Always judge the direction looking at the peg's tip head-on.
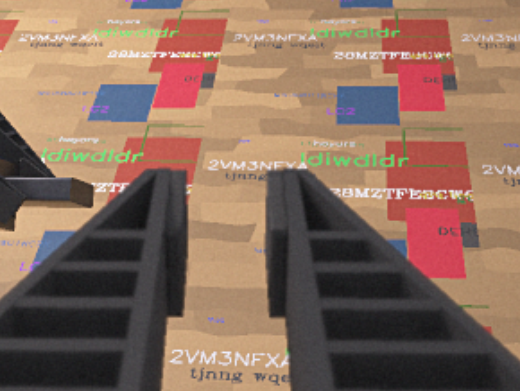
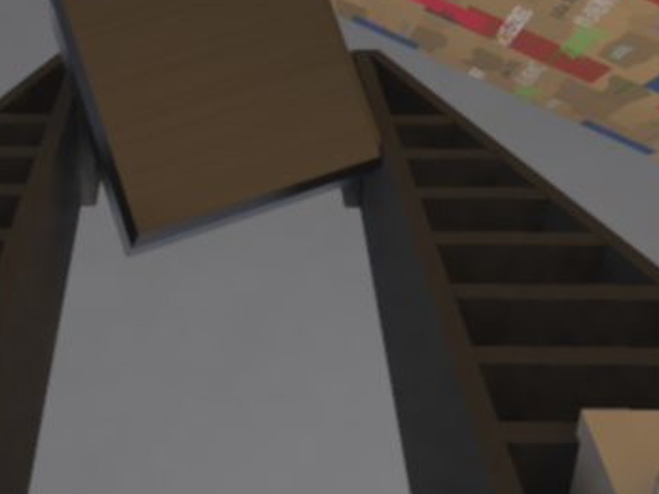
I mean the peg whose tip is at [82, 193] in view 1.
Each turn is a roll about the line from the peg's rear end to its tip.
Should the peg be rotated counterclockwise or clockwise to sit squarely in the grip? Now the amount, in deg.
19° counterclockwise
